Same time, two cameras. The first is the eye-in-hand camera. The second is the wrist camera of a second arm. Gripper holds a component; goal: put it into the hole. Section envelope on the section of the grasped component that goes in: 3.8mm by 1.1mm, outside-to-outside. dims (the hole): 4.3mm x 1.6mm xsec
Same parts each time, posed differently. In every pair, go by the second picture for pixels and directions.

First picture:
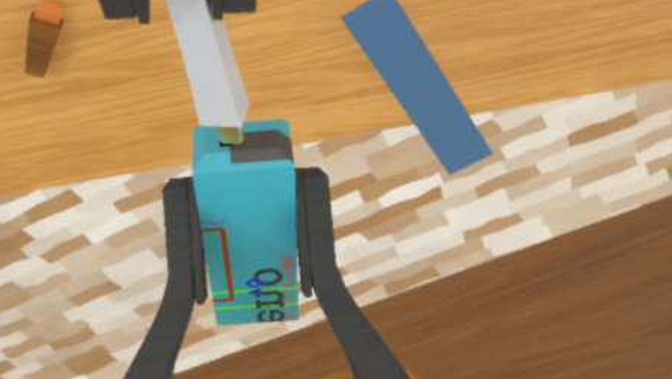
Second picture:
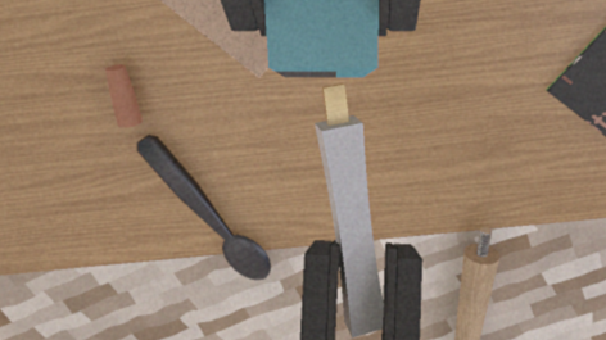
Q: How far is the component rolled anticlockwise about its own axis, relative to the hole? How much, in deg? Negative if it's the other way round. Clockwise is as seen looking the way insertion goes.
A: -17
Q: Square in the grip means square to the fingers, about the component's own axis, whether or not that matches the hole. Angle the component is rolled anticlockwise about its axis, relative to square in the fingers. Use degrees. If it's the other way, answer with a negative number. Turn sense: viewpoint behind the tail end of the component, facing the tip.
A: -17
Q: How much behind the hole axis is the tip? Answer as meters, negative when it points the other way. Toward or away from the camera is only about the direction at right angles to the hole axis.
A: -0.0015
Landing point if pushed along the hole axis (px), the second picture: (332, 76)
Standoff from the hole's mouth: 0.0017 m

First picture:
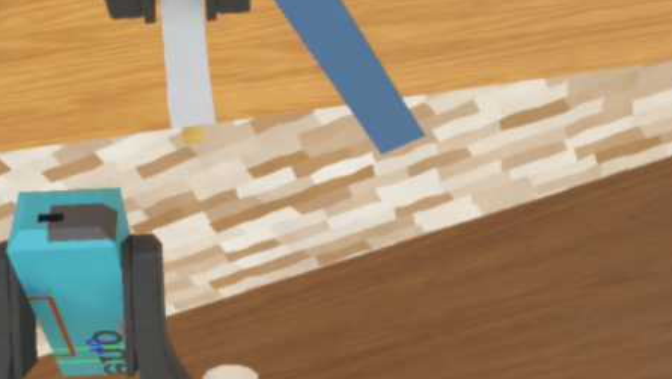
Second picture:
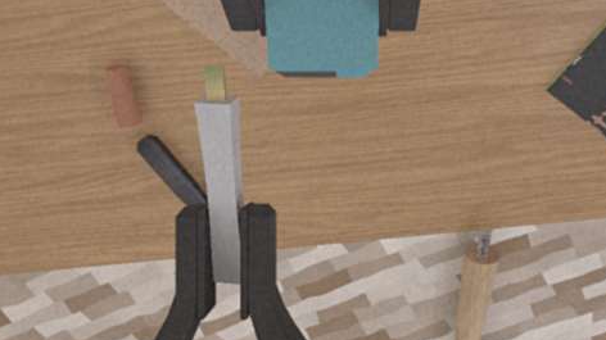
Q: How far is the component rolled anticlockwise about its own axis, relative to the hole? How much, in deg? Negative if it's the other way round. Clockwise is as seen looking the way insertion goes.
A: 8
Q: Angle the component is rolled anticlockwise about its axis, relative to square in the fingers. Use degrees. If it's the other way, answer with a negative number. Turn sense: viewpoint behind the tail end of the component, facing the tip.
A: 8
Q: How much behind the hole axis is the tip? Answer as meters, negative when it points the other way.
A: 0.0171
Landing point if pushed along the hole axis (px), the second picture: (213, 54)
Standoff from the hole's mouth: 0.0023 m

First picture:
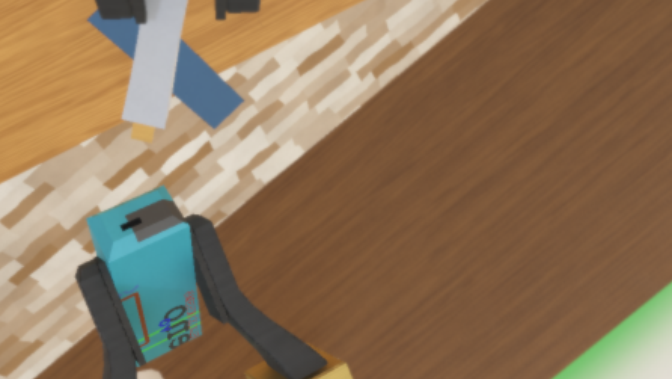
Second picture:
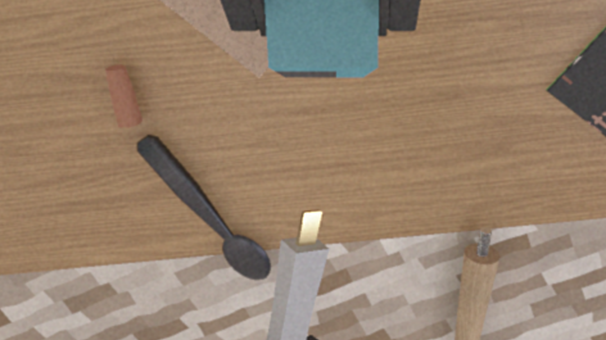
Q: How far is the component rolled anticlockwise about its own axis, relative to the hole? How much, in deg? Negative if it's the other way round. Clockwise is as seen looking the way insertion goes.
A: -36
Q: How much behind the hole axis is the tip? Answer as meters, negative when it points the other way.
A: -0.0021
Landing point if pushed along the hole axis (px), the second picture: (307, 77)
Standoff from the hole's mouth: 0.0257 m

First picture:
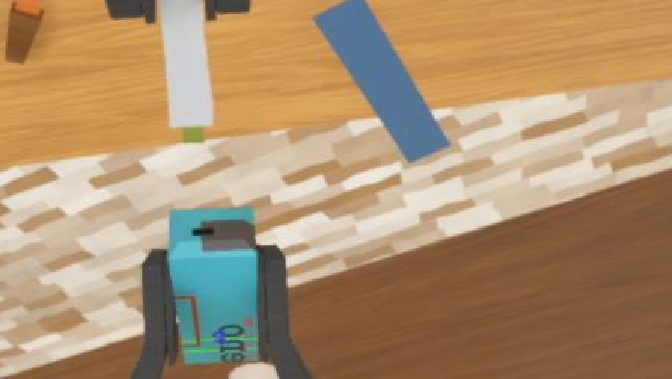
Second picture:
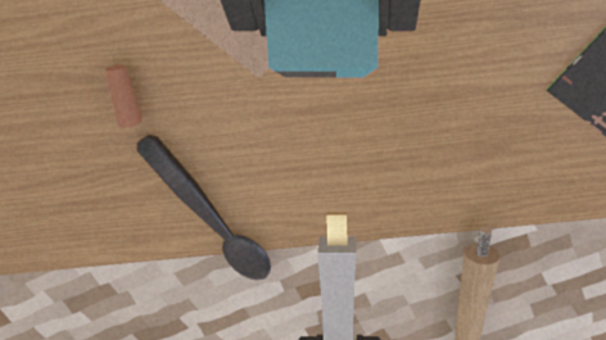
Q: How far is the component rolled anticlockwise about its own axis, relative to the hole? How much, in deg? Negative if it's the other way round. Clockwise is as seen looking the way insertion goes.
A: 0
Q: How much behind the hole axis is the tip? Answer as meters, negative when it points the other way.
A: 0.0000
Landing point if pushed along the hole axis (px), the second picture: (334, 74)
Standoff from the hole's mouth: 0.0276 m

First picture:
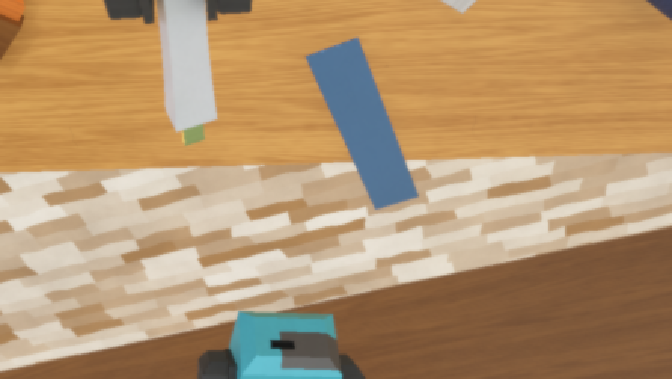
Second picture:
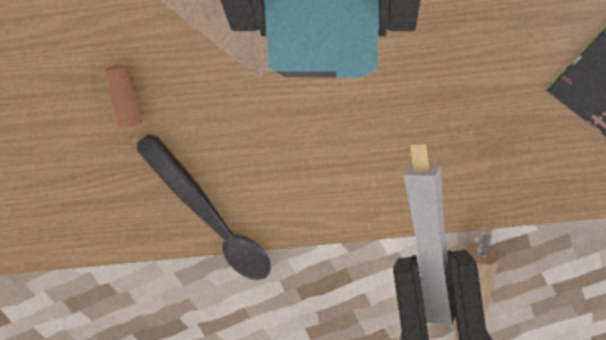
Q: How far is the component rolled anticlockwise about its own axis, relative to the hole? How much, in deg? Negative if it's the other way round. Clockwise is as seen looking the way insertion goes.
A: 20
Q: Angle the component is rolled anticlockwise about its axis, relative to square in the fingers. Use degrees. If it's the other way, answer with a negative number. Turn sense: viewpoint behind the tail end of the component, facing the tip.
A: 20
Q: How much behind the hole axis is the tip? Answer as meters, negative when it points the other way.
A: 0.0270
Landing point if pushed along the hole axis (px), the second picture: (422, 40)
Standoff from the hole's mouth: 0.0238 m
